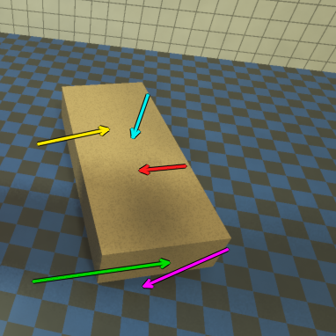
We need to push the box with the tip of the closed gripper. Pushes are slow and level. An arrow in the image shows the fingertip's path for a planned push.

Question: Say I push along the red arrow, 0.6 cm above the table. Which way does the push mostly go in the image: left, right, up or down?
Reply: left

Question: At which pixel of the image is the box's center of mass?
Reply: [124, 161]

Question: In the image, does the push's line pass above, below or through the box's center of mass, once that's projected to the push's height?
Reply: Through it

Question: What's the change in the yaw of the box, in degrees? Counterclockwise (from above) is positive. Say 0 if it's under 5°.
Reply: 0
